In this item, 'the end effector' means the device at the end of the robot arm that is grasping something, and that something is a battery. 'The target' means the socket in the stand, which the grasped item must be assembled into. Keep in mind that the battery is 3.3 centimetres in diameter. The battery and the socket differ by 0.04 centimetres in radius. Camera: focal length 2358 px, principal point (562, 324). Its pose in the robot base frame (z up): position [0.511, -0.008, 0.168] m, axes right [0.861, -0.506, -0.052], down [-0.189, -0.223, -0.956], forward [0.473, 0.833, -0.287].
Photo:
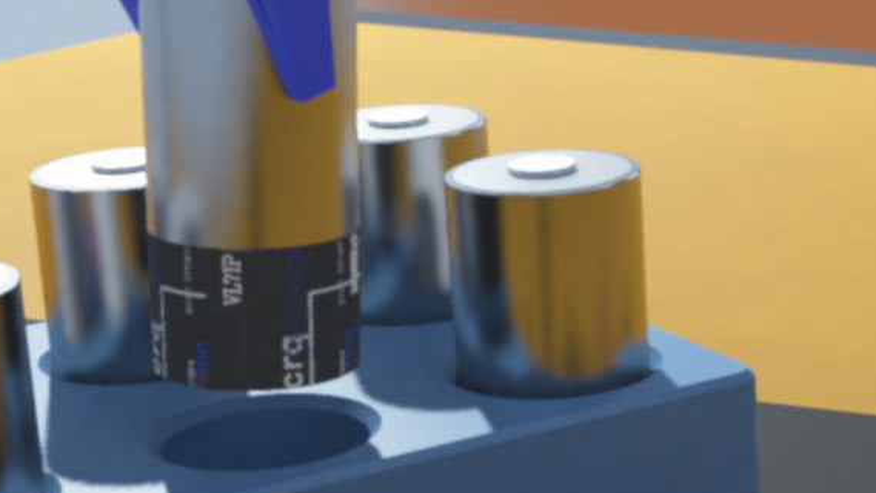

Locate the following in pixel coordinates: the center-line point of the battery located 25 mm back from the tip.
(253, 209)
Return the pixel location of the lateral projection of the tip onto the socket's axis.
(258, 363)
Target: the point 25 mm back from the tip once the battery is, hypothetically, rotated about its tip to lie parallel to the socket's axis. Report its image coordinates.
(243, 210)
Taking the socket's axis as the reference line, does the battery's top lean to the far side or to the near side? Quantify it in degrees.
1 degree to the far side
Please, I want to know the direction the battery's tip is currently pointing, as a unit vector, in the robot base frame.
[-0.07, 0.01, -1.00]
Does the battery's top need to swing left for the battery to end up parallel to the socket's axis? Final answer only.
Yes
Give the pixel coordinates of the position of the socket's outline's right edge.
(369, 419)
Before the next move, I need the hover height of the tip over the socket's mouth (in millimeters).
11.3
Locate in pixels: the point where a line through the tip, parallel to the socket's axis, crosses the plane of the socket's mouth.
(263, 430)
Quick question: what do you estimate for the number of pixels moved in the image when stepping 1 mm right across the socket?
6.3
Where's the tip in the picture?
(257, 363)
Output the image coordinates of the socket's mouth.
(264, 430)
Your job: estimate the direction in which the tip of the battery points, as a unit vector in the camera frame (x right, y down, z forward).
[-0.01, 0.97, 0.26]
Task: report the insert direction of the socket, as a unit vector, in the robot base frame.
[0.00, 0.00, -1.00]
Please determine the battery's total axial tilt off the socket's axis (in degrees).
4
